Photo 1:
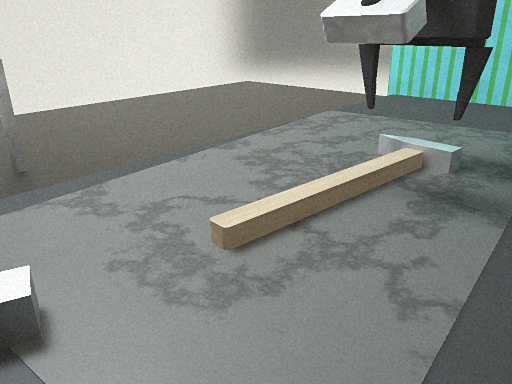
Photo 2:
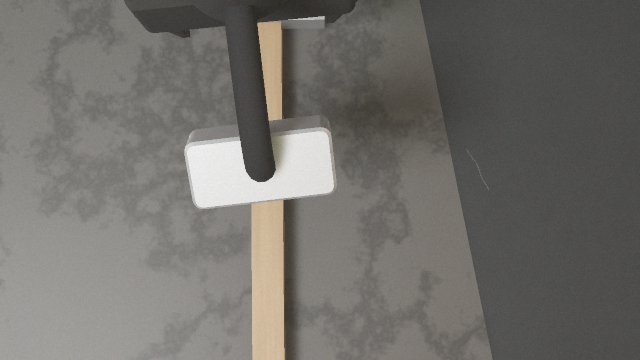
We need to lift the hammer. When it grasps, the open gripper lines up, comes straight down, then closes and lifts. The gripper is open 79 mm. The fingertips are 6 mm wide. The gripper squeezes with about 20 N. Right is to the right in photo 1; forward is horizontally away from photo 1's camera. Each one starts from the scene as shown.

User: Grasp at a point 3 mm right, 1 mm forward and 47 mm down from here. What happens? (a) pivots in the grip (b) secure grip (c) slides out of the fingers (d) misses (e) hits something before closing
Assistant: b

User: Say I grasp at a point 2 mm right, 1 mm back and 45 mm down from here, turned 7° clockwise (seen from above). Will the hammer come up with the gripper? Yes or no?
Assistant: Yes

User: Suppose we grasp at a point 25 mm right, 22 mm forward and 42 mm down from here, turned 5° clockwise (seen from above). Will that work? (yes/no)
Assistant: no

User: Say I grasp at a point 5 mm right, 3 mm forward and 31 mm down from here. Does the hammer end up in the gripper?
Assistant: No.

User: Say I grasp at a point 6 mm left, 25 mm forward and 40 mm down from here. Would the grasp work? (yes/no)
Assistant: no
